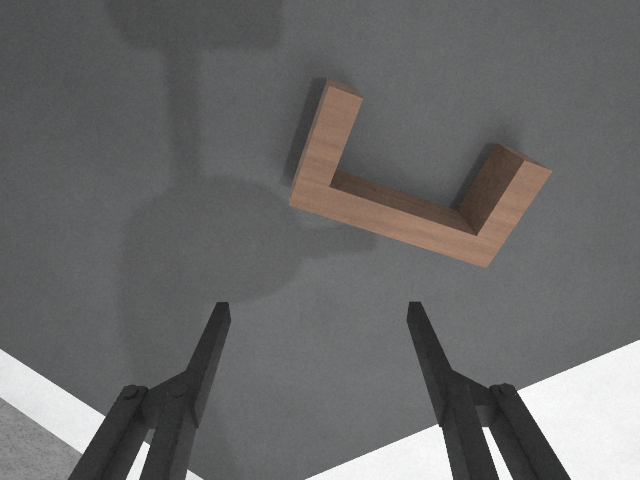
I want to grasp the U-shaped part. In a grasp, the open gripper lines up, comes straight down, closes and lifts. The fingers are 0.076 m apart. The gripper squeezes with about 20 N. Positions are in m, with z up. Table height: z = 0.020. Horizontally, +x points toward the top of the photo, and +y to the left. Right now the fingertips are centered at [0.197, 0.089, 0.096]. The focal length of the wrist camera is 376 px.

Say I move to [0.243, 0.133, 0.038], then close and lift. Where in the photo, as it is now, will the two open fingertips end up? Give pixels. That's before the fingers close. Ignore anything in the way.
[157, 164] and [308, 164]

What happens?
A finger hits the U-shaped part on the way in.

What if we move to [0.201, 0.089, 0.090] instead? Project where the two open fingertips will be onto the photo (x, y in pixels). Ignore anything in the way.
[231, 293] and [405, 293]

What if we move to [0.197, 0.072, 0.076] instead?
[275, 284] and [435, 283]

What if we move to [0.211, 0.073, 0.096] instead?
[267, 285] and [452, 284]

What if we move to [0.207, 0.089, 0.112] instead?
[219, 319] and [421, 318]

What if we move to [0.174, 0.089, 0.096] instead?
[235, 351] and [401, 350]

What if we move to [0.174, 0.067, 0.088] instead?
[286, 337] and [445, 337]

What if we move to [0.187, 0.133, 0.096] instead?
[133, 329] and [306, 329]

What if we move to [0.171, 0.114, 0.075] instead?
[196, 324] and [346, 323]
